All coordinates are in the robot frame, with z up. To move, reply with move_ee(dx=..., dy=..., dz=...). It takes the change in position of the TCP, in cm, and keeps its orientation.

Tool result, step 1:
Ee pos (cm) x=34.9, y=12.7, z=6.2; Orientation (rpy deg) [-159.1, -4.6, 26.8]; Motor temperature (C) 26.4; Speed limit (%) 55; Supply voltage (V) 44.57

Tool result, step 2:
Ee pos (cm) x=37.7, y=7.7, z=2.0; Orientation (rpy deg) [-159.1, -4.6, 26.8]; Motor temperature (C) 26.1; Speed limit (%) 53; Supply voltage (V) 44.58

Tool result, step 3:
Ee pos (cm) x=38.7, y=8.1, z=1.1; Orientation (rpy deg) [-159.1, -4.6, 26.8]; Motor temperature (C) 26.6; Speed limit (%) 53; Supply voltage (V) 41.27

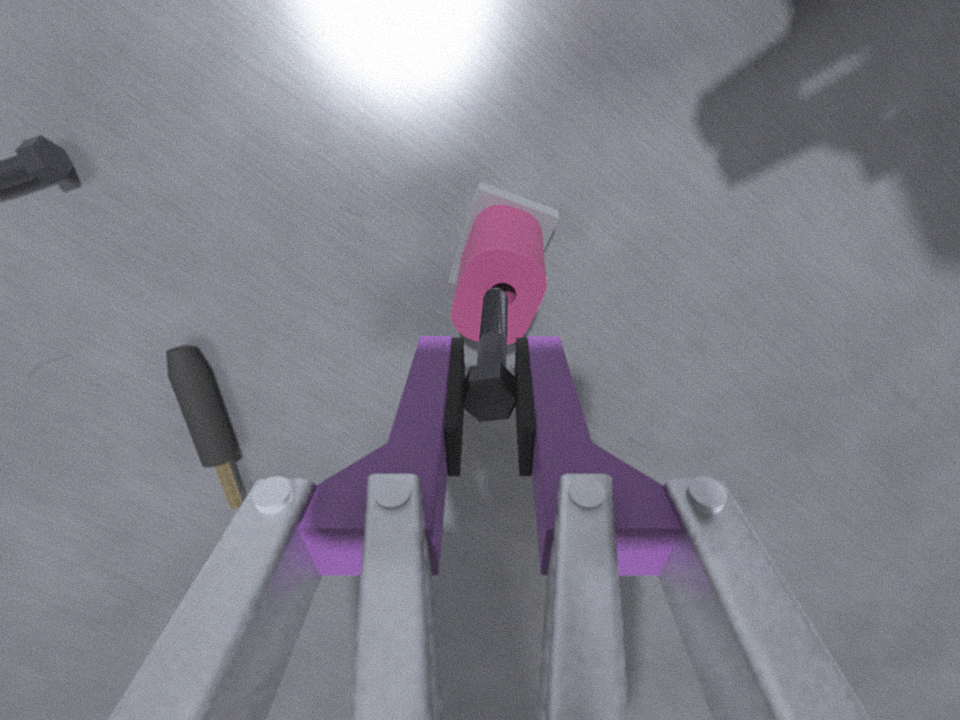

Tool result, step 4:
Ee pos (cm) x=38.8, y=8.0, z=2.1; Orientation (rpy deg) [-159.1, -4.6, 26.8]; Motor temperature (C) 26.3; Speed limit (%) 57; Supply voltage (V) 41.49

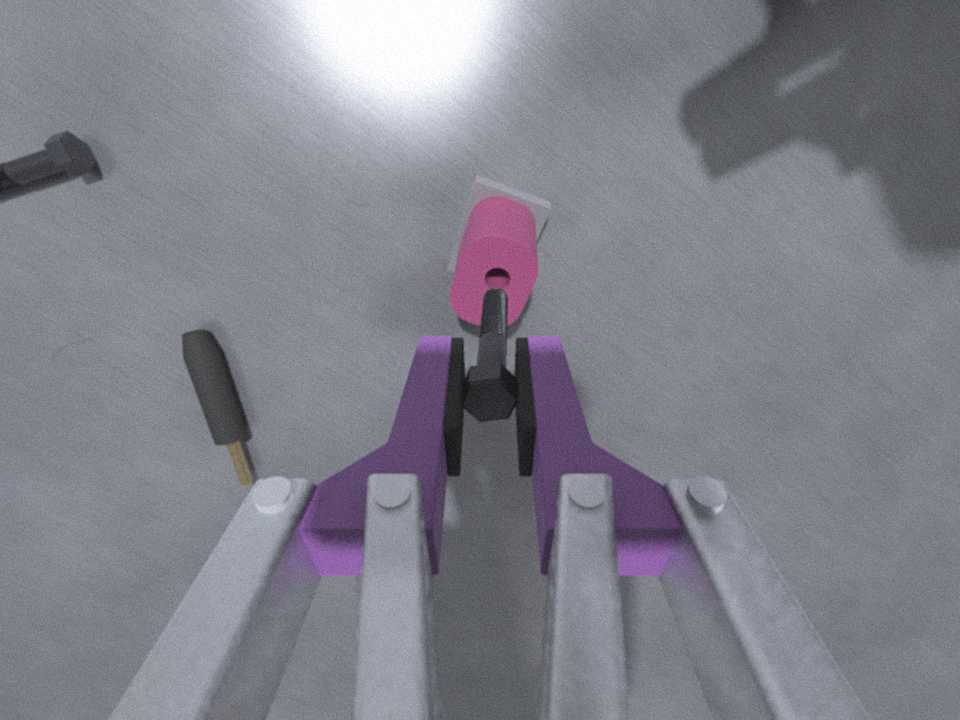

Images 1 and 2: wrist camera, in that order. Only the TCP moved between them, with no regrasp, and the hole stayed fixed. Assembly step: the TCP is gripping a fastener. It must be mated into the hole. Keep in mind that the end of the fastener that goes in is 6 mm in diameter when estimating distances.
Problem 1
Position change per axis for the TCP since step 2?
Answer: x=1.1, y=0.3, z=0.1
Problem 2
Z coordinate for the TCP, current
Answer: 2.1 cm
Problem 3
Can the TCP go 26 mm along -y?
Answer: move_ee(dx=0.0, dy=-2.6, dz=0.0)
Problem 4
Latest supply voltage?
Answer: 41.49 V
